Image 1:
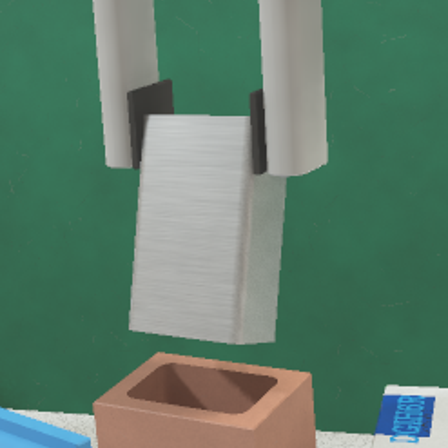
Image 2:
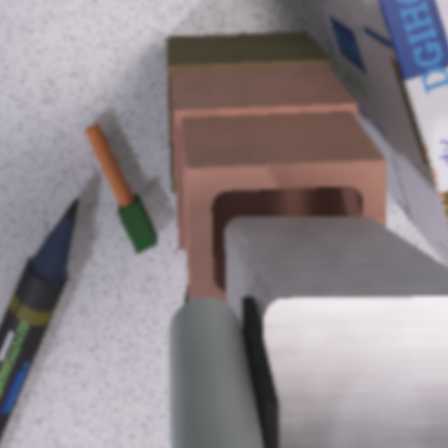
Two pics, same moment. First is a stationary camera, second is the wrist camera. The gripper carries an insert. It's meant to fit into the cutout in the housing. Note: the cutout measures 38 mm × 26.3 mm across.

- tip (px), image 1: (201, 335)
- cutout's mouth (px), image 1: (201, 387)
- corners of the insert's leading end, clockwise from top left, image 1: (124, 329), (168, 327), (278, 341), (238, 344)
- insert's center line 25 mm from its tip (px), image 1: (207, 247)
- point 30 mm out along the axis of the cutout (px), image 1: (192, 289)
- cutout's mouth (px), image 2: (288, 239)
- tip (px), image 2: (305, 275)
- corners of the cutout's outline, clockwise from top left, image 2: (211, 191), (363, 184), (364, 286), (213, 293)
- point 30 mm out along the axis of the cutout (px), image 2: (316, 323)
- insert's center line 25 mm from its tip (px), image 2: (331, 311)
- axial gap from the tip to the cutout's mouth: 15.8 mm
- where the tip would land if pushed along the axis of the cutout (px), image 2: (291, 235)
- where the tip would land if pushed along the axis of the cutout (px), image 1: (206, 386)
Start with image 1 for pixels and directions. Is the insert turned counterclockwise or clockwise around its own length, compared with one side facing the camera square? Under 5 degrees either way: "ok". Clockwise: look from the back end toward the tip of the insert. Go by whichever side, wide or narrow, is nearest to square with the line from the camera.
clockwise
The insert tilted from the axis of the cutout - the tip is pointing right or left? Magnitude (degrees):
10 degrees left
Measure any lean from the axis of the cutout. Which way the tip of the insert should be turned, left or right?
It should be turned to the right.
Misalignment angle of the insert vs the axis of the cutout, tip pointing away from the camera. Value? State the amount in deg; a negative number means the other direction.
-17
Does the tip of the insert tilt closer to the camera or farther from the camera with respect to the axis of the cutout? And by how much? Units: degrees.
17 degrees closer
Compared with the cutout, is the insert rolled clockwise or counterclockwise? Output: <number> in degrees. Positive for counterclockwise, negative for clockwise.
-2
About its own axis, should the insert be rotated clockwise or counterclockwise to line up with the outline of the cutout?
counterclockwise
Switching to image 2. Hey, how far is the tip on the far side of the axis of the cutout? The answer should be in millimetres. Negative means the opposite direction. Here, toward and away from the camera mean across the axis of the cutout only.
-0.7
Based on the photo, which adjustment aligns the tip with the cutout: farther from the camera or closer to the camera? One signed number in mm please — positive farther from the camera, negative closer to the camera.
0.7
